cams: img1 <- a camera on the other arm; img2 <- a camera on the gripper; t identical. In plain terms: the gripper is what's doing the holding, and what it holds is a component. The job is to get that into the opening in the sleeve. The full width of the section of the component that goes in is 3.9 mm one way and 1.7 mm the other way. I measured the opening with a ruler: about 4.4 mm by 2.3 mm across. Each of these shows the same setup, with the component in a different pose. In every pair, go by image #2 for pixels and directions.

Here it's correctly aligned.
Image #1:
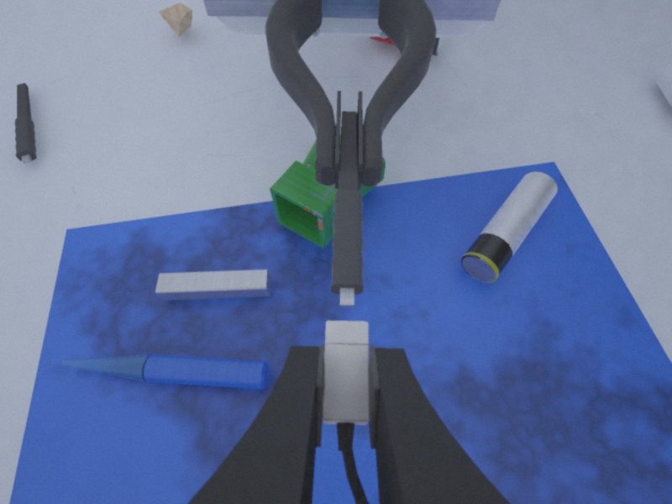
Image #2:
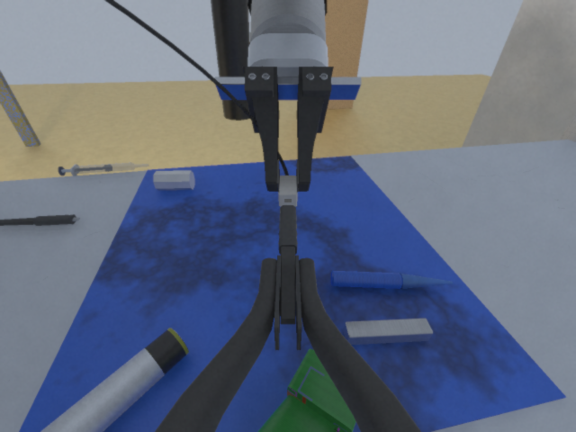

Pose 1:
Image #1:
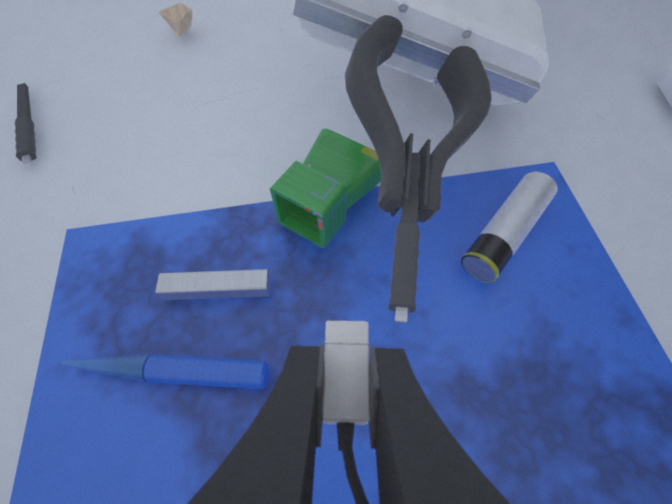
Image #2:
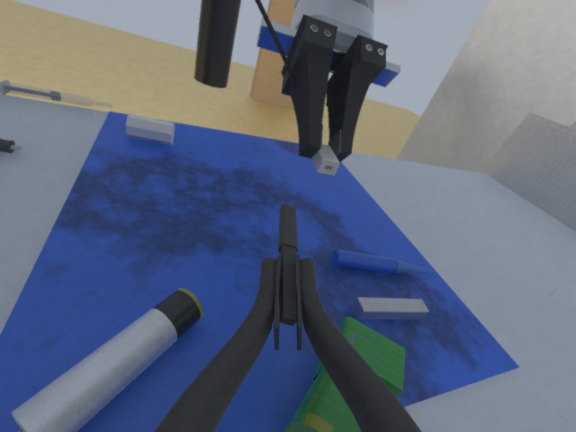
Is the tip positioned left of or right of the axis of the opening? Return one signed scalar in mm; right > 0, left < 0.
-29

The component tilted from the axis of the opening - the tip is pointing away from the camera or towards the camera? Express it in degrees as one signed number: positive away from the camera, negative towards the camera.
4

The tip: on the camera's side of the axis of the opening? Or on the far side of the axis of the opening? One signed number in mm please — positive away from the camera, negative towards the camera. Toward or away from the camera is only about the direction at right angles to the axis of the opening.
9

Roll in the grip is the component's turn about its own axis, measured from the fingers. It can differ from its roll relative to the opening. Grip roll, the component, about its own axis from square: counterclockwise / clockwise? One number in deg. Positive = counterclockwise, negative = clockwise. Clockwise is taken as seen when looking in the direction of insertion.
-22
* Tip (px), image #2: (288, 206)

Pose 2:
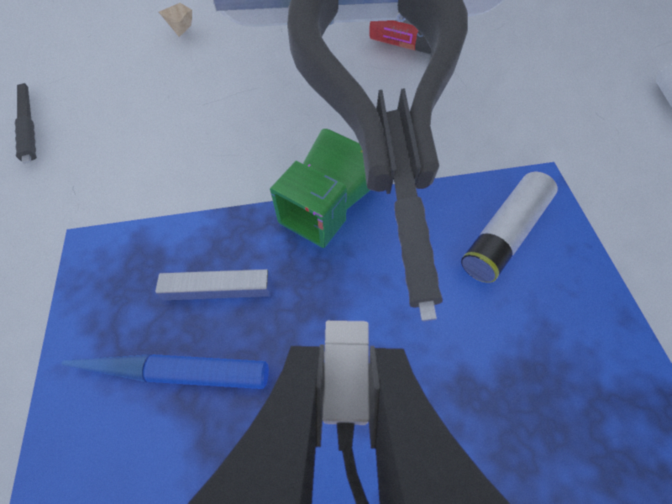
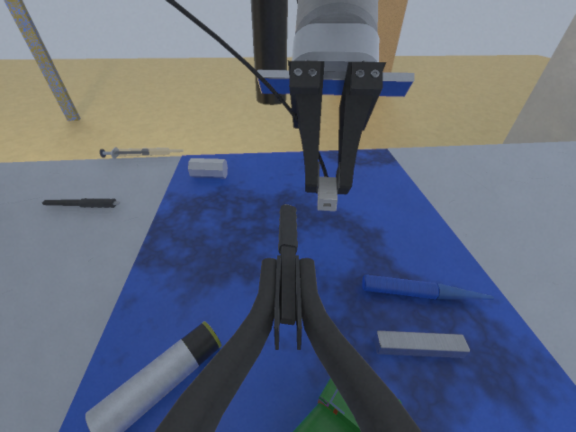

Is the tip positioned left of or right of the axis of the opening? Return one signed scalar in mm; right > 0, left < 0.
-22

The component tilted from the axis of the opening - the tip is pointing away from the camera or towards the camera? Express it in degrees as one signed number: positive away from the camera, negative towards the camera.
4

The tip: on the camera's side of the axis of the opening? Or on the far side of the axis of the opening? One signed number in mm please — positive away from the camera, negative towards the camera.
1
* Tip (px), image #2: (287, 206)

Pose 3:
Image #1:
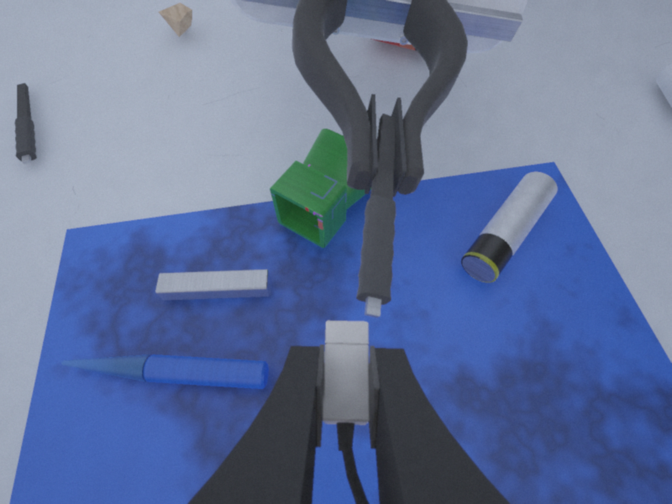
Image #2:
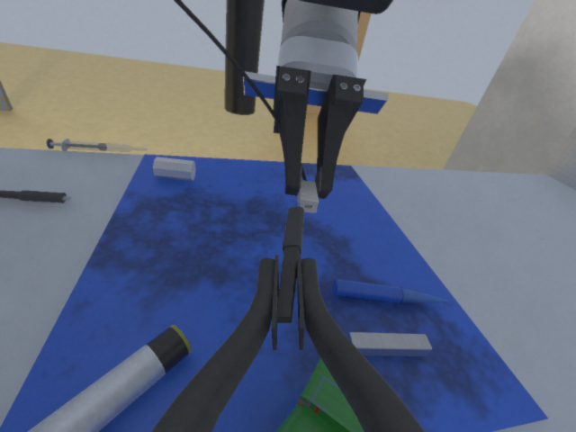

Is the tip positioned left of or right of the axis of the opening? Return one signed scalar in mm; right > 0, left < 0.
-7

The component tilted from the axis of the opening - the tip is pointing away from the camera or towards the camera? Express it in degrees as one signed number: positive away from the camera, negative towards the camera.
2

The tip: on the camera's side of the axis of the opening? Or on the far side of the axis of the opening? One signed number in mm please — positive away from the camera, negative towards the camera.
-2
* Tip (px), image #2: (296, 208)

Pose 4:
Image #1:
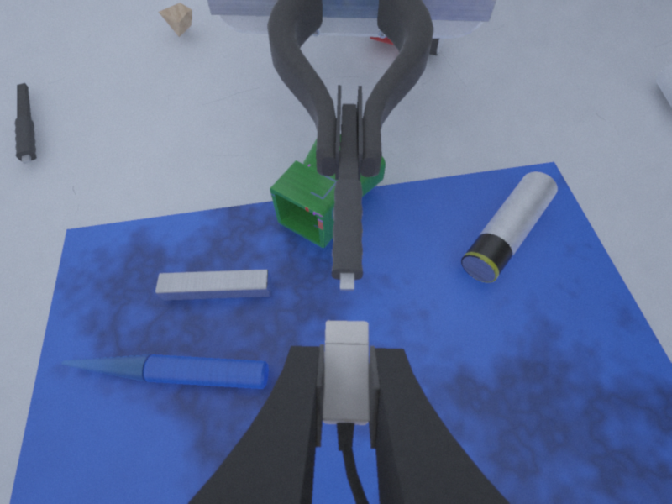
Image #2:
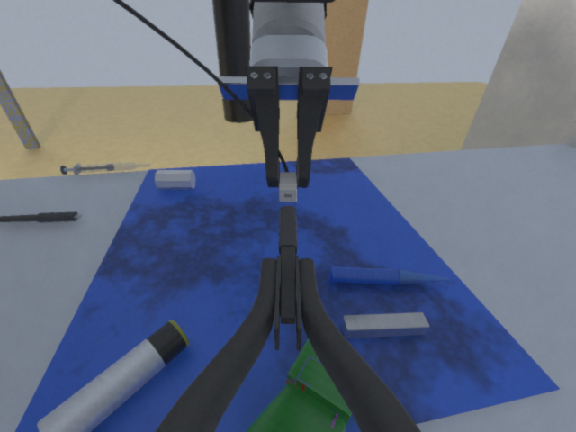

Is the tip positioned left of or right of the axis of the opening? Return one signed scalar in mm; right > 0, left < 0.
0

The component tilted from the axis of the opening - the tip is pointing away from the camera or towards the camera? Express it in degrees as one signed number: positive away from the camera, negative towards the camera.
0

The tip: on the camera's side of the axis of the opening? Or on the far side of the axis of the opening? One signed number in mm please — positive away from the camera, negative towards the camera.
1
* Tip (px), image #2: (287, 207)
